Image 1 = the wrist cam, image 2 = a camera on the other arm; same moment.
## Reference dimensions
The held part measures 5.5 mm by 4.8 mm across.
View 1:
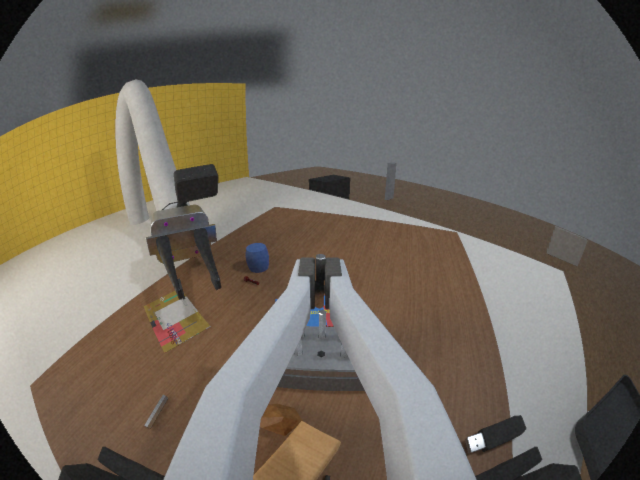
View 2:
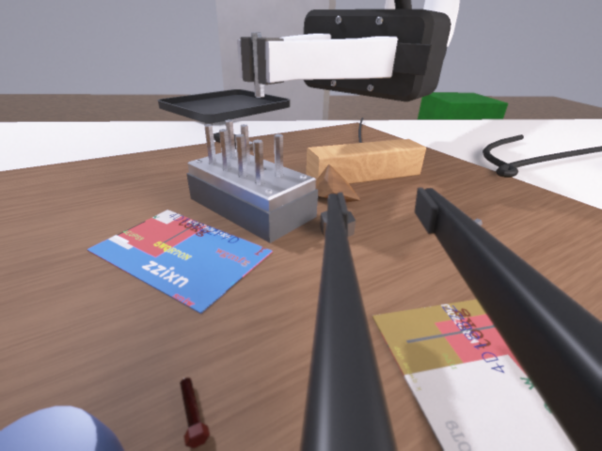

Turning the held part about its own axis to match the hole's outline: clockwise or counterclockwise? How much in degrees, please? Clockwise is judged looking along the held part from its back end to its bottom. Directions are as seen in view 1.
Hard to tell from this view: probably between 19° clockwise and 18° counterclockwise. I'd look again from closer, or from another side.
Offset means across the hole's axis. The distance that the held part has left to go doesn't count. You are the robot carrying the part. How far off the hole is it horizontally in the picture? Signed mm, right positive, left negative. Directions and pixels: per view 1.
-1.2 mm
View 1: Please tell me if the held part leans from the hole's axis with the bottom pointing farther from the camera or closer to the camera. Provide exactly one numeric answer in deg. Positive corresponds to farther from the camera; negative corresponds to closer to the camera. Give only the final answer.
0
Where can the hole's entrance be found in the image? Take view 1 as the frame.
[321, 353]
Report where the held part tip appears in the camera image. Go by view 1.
[319, 305]
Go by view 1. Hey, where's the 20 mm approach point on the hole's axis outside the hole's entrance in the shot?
[321, 335]
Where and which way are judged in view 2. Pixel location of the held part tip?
[259, 96]
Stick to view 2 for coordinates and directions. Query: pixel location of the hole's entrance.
[262, 169]
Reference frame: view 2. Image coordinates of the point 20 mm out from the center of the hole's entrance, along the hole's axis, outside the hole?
[260, 138]
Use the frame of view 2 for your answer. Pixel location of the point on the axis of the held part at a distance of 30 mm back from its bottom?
[256, 36]
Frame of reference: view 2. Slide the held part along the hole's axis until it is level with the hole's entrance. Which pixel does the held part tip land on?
[262, 169]
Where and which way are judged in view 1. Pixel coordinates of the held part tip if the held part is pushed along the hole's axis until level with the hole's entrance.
[319, 352]
